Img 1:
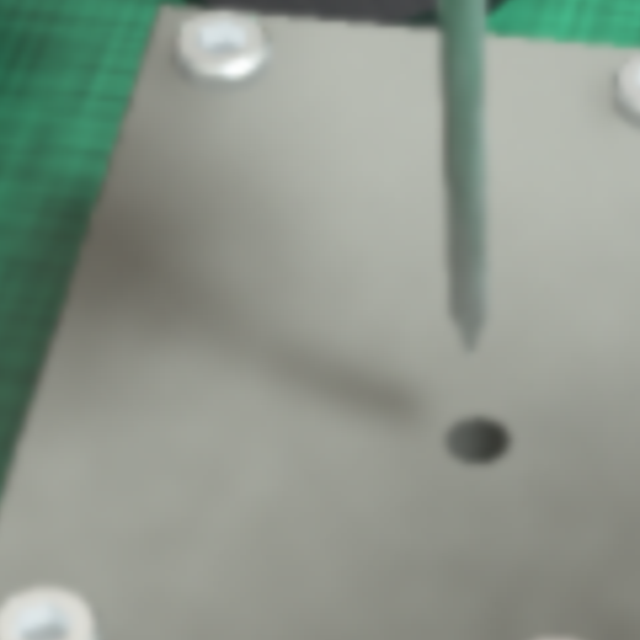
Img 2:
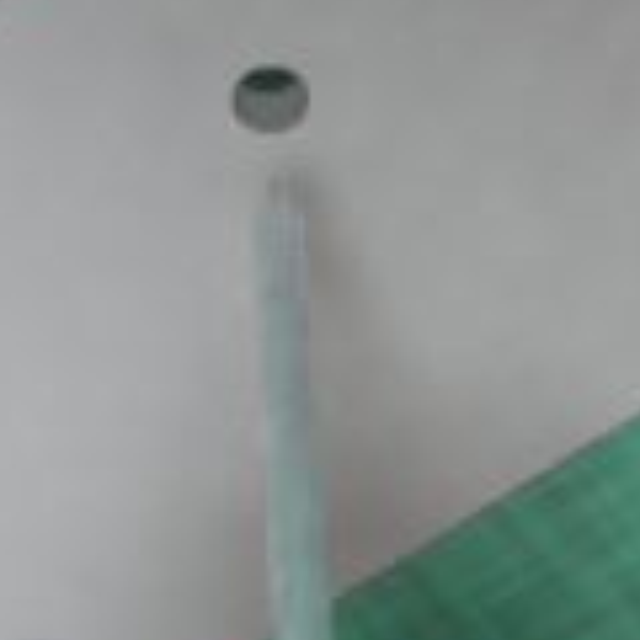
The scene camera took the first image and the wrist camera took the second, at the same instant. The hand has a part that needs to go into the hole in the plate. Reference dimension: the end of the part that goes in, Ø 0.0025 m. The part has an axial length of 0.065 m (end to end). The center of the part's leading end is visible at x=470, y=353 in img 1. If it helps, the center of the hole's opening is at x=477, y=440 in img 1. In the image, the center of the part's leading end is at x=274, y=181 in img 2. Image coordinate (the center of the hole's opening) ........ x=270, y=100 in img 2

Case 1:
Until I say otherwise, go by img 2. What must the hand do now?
It's lined up and straight, so push it straight in.
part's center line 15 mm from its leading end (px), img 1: x=465, y=161
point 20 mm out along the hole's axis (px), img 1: x=471, y=193
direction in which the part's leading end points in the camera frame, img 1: [-0.03, 0.68, 0.73]
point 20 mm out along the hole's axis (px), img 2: x=284, y=322
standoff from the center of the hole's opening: 7.0 mm
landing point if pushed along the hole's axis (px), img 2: x=270, y=108
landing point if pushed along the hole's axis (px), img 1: x=472, y=436
